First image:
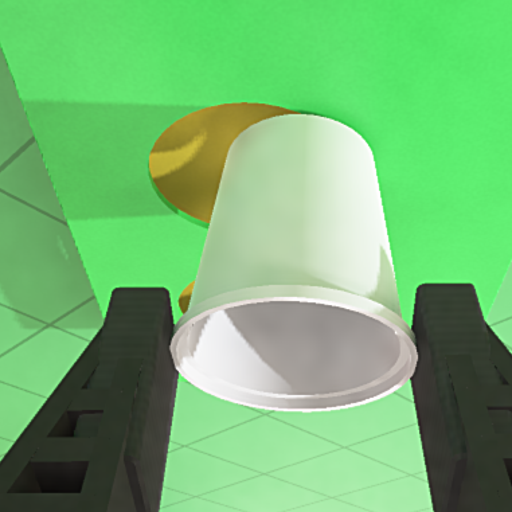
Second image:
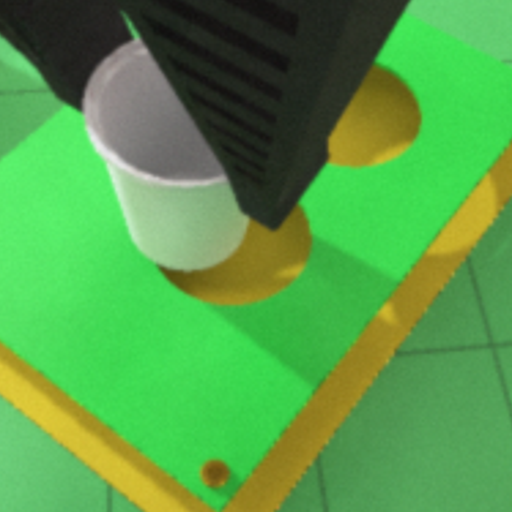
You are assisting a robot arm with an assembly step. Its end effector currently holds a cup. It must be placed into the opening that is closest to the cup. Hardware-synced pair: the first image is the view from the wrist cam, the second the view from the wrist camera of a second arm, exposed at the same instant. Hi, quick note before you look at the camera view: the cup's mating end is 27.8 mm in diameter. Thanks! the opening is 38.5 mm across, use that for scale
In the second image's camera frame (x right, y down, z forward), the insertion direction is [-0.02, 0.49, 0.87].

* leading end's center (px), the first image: (299, 167)
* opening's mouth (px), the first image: (248, 176)
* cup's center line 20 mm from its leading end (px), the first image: (296, 254)
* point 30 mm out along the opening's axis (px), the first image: (244, 309)
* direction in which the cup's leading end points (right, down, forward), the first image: [0.05, -0.81, 0.58]
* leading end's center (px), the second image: (187, 219)
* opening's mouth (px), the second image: (230, 233)
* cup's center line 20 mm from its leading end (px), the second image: (187, 168)
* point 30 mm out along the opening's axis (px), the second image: (230, 152)
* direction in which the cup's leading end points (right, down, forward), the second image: [-0.06, 0.47, 0.88]
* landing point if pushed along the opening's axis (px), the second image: (188, 222)
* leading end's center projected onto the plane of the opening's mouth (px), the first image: (299, 162)

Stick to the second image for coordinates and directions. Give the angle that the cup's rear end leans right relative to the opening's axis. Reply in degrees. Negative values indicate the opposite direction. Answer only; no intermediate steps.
2

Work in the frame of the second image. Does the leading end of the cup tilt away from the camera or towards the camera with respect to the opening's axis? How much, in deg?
1 deg away

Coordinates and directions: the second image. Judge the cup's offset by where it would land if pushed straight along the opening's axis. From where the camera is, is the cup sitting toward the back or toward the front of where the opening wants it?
back

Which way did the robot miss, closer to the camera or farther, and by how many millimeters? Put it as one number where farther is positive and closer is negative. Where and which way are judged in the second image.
+4 mm
